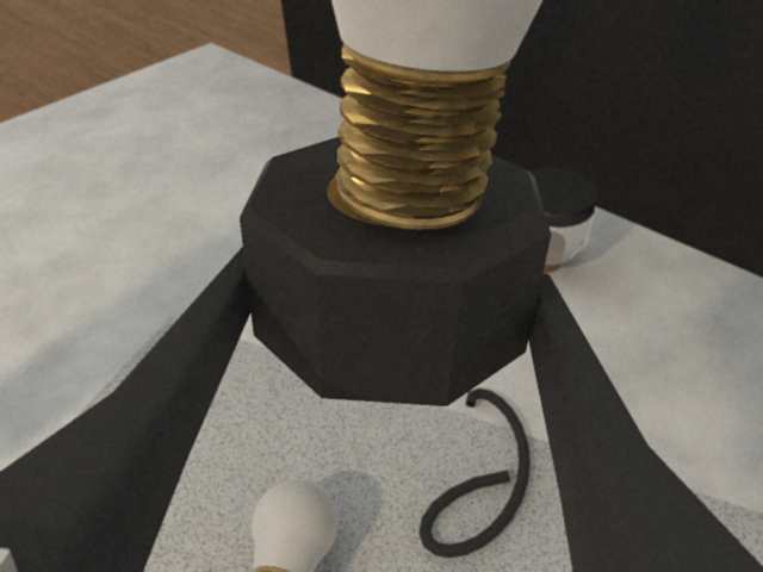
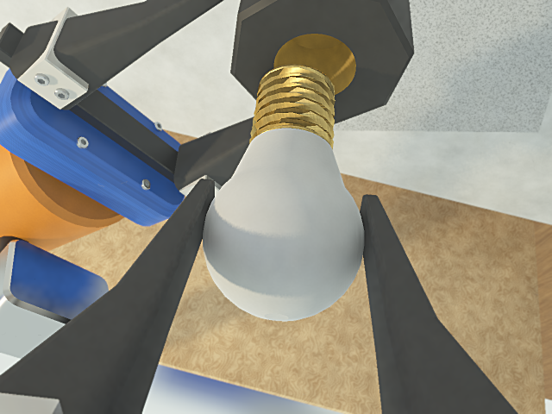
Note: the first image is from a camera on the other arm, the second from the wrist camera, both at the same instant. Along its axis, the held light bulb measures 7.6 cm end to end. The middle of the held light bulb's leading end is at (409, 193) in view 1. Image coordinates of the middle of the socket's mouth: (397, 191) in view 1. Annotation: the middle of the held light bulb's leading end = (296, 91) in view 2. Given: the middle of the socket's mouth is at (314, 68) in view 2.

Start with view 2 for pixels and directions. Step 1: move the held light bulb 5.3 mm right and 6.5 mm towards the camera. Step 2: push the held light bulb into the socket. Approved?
Not yet. Swing the held light bulb's back end 3° towards the camera, pivoting on its leading end. Then make that move, and push it straight in.
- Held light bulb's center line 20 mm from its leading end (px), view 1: (422, 80)
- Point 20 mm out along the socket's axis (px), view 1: (402, 85)
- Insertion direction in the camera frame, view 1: [-0.03, 0.81, 0.59]
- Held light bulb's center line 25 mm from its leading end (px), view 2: (290, 152)
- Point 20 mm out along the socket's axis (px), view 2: (311, 114)
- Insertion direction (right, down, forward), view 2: [0.09, -0.84, 0.53]
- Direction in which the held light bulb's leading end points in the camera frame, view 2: [0.09, -0.87, 0.48]
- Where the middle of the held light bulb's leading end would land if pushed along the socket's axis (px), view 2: (297, 82)
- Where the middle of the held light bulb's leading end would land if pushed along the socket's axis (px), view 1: (408, 212)
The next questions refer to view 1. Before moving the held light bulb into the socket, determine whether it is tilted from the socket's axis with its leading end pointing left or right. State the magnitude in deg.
3° left
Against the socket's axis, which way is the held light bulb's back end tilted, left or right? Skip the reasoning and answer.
Right
